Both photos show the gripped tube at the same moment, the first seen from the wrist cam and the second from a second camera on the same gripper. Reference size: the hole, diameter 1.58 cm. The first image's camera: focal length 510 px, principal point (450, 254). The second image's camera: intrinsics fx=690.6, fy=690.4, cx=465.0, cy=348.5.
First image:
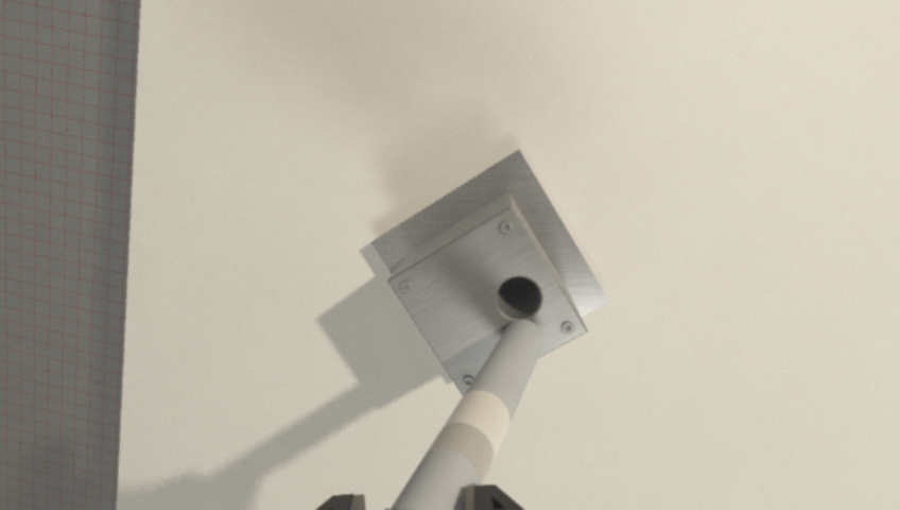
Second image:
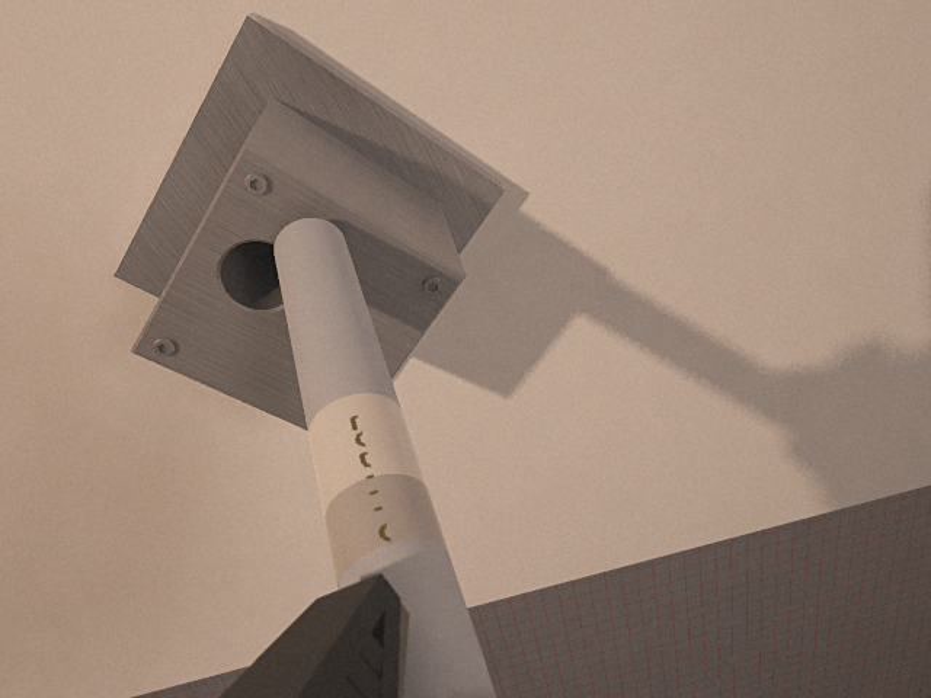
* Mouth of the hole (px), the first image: (518, 298)
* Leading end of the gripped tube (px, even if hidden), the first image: (525, 337)
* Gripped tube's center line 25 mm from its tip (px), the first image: (507, 369)
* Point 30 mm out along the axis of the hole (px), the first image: (522, 327)
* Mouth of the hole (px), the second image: (258, 277)
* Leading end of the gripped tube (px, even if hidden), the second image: (309, 246)
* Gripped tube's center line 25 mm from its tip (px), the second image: (329, 322)
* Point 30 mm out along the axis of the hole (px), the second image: (238, 346)
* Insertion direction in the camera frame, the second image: [-0.14, -0.48, 0.86]
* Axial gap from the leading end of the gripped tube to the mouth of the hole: 3 mm
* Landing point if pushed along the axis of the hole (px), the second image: (310, 241)
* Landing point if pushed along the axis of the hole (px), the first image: (524, 334)
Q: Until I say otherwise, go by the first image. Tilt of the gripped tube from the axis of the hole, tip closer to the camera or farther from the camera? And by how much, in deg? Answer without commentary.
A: 1 deg closer
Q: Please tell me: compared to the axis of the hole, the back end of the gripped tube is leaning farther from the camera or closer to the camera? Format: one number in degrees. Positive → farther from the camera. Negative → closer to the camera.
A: 1
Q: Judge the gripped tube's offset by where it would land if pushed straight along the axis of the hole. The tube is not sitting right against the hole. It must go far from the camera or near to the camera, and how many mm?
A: Near to the camera, by 14 mm.
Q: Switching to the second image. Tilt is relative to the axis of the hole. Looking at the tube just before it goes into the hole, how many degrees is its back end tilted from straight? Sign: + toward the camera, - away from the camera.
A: -9°
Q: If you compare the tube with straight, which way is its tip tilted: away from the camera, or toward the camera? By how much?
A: Toward the camera, 9 degrees
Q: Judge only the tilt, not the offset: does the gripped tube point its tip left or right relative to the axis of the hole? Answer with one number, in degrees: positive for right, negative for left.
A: -13
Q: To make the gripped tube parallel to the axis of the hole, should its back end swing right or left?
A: Left
